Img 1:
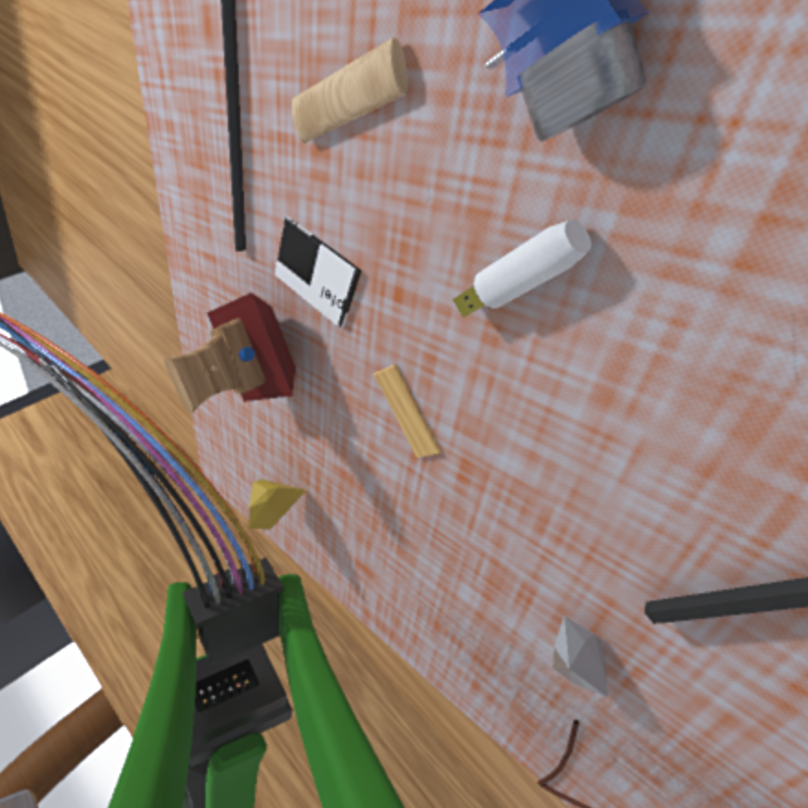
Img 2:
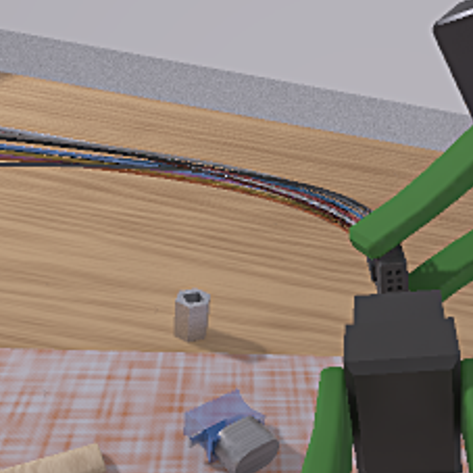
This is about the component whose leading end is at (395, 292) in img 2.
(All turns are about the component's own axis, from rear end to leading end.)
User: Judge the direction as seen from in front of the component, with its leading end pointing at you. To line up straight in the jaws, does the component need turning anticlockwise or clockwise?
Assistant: anticlockwise
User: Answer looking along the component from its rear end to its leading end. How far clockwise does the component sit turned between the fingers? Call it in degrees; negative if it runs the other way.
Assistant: -20
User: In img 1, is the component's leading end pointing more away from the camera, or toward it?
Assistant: away
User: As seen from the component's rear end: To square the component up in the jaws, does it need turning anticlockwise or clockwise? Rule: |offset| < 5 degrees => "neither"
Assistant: clockwise
